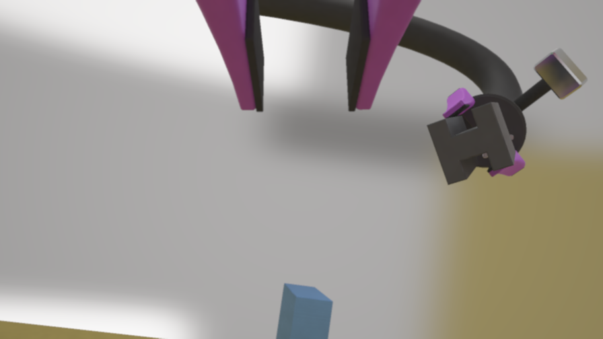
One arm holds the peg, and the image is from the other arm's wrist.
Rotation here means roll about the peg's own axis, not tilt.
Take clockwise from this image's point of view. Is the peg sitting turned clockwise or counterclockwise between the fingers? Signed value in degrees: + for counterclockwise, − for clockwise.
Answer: -18
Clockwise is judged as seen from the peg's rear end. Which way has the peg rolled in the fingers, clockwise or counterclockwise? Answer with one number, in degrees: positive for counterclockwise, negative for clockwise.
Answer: 18
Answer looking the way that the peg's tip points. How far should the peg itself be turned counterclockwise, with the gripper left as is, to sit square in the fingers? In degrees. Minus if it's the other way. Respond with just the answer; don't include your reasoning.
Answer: -18
